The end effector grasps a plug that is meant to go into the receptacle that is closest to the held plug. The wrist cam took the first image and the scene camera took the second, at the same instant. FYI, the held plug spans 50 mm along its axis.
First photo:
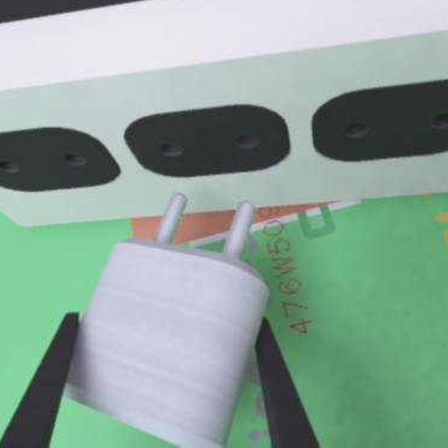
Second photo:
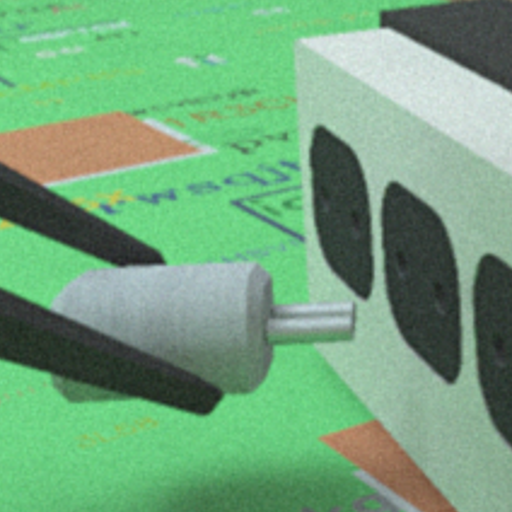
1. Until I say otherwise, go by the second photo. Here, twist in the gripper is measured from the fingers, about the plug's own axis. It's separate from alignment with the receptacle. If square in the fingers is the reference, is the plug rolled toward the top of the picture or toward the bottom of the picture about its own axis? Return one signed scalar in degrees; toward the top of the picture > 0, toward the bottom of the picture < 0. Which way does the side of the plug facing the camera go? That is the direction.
30
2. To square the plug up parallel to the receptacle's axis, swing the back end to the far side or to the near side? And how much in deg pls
17° to the near side
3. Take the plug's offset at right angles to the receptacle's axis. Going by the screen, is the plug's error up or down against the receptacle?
The error is down on the screen.
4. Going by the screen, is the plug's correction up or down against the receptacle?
The correction is up on the screen.
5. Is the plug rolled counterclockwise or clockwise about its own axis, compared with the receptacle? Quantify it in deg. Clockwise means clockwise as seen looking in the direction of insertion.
13° counterclockwise
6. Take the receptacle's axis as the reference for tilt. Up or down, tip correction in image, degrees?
Up 8°
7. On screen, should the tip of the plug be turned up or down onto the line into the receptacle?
up
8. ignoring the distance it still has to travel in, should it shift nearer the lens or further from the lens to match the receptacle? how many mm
nearer the lens, 1.9 mm
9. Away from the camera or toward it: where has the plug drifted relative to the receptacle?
Away from it
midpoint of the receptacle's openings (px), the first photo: (208, 145)
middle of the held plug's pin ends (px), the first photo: (212, 200)
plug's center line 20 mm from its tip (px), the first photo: (184, 279)
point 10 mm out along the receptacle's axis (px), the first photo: (208, 182)
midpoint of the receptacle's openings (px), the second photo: (419, 280)
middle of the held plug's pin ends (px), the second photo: (355, 320)
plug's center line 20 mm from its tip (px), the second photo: (240, 326)
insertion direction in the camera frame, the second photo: [0.91, -0.11, 0.39]
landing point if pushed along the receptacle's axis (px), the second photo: (420, 307)
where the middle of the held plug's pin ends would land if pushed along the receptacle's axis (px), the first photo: (213, 156)
